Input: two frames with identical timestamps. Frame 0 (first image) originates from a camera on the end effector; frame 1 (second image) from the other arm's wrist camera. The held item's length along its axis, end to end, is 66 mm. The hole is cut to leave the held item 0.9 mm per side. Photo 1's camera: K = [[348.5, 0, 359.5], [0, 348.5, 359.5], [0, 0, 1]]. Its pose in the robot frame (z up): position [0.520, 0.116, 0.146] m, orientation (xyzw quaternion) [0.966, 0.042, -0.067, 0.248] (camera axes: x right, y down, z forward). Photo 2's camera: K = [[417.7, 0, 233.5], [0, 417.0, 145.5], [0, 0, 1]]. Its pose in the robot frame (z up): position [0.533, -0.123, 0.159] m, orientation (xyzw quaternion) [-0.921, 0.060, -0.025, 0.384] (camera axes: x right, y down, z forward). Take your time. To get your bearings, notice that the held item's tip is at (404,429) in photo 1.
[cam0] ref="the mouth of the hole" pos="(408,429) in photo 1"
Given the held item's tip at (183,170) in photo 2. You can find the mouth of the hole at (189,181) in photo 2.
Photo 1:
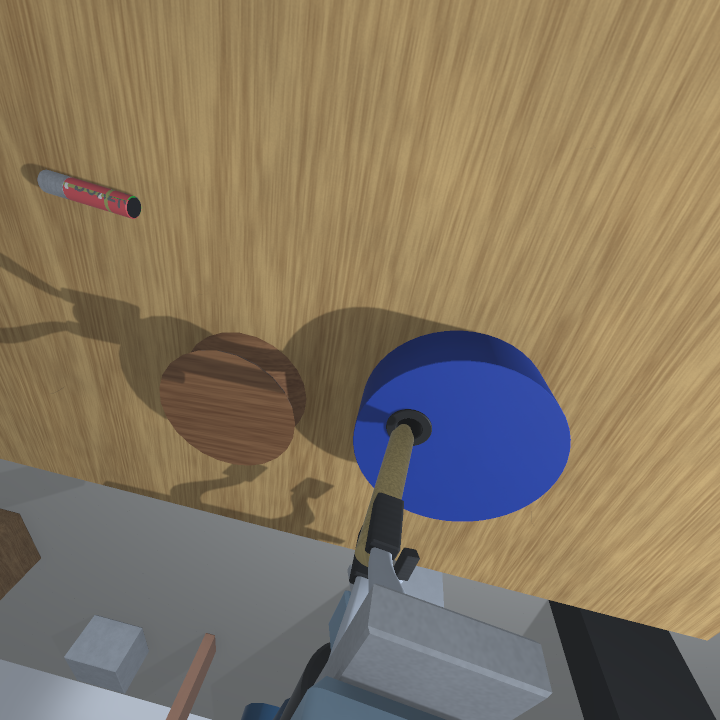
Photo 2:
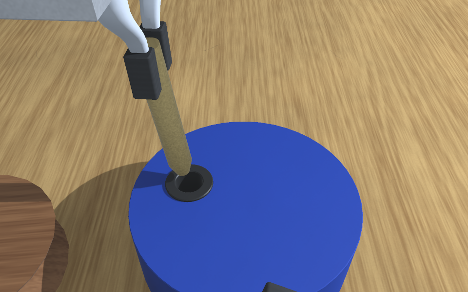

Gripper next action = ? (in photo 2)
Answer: Tilt the held item's back end 7 degrees to the right, pivoting on its tip. Move the held item 2 mm to the right and 3 mm nearer to the camera. Then push it straight in.

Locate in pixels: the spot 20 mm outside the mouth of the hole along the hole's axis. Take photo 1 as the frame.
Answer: (407,458)

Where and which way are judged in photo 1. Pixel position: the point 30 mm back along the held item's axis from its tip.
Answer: (392,474)

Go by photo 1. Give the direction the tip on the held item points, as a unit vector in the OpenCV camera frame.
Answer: [0.27, -0.43, 0.86]

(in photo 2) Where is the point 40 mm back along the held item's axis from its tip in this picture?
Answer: (162,103)

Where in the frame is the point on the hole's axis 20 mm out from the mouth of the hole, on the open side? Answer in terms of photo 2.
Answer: (185,151)

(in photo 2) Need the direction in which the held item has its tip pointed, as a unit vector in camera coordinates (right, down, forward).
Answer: [0.12, 0.71, 0.69]

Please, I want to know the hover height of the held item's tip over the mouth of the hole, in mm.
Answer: 4 mm

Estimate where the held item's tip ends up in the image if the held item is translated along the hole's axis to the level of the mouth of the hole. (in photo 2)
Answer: (183,177)

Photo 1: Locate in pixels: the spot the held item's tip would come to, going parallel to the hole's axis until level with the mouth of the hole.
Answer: (404,423)
